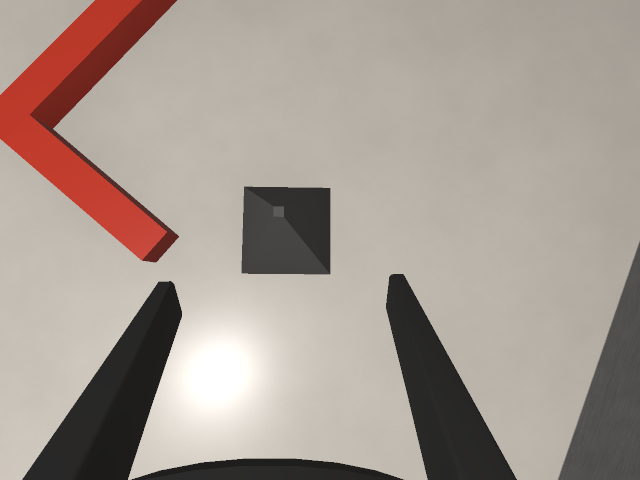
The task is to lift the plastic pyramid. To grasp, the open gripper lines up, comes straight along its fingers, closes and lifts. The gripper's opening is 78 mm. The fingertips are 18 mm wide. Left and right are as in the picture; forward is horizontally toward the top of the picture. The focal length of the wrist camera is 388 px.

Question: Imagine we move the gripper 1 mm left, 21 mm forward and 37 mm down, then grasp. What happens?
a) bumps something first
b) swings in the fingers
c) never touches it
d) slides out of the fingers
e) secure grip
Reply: c

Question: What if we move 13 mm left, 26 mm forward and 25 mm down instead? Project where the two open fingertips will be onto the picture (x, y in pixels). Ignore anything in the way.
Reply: (170, 236) and (347, 231)

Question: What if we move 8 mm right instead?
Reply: (200, 297) and (409, 291)

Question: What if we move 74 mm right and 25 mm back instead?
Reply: (379, 364) and (587, 357)

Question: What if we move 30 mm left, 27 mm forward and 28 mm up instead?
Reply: (50, 212) and (306, 206)

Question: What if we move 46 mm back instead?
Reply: (172, 428) and (390, 419)

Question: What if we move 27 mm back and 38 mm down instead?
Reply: (203, 354) and (372, 348)

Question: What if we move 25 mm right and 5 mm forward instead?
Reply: (245, 284) and (452, 278)
